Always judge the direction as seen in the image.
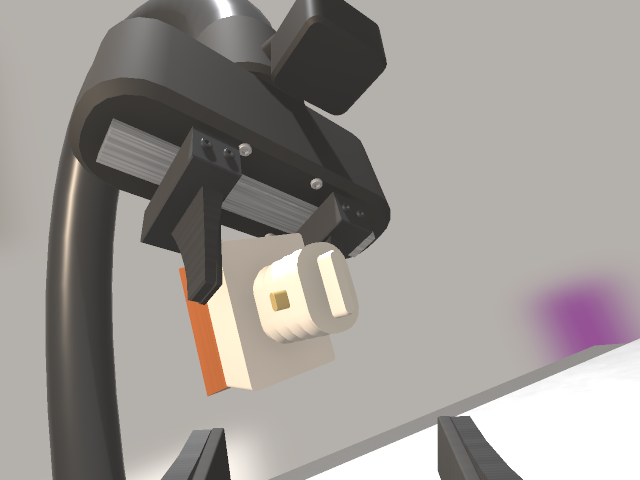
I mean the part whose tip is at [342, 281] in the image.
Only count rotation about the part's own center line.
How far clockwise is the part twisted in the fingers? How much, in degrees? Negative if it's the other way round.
-24
